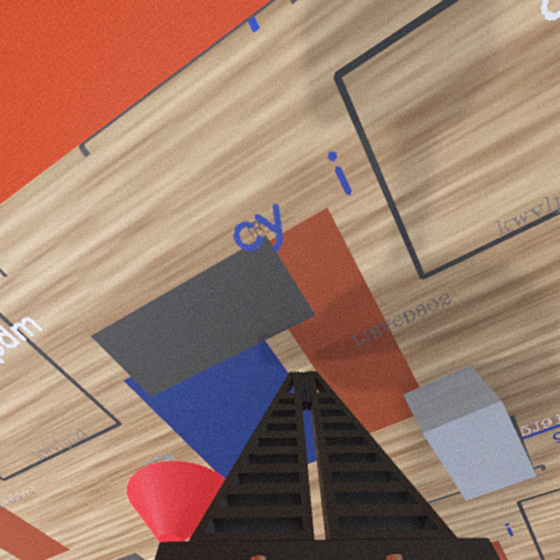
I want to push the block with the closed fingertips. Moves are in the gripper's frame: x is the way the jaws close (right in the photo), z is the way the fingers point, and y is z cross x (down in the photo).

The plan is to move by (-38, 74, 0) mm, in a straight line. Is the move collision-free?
Yes.

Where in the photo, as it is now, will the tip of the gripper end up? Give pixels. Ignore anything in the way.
(238, 473)

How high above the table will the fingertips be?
10 mm

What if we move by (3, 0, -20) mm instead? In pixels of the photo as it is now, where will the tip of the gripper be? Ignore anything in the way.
(312, 407)

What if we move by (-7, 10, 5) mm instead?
(289, 384)
